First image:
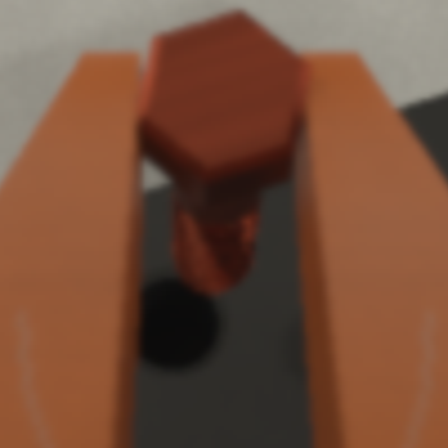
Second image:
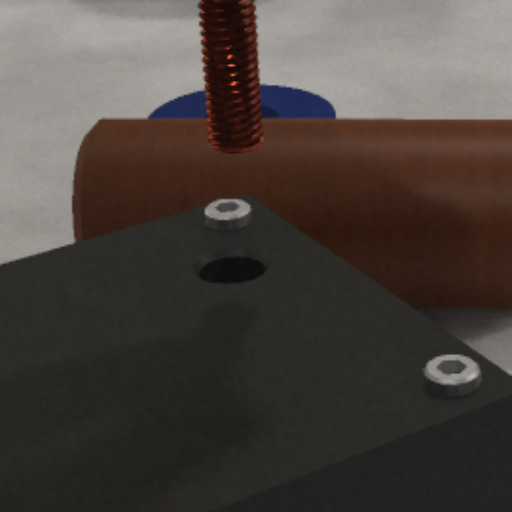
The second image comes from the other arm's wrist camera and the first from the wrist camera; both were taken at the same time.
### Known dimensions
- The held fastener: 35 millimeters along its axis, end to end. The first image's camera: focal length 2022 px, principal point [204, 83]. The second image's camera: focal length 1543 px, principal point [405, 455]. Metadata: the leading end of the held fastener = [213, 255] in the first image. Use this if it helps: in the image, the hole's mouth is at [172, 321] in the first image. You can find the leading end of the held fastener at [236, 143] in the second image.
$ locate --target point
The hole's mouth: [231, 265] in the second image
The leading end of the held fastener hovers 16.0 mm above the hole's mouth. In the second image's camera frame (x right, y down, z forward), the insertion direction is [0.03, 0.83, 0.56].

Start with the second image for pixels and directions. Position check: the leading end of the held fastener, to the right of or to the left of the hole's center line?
right
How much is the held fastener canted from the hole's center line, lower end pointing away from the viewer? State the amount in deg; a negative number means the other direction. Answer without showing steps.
1
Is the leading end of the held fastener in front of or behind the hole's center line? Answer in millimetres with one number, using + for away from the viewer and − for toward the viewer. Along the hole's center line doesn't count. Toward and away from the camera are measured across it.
-3
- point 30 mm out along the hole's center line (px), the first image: [165, 223]
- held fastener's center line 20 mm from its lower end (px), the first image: [218, 169]
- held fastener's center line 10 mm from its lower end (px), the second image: [230, 52]
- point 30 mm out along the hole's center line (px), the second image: [205, 6]
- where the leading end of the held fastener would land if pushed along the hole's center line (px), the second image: [248, 276]
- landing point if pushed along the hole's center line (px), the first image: [212, 304]
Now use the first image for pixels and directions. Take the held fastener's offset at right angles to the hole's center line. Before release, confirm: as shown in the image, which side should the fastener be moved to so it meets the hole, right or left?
Left
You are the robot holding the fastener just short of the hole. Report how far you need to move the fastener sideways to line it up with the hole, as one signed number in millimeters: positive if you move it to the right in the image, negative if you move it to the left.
-3 mm
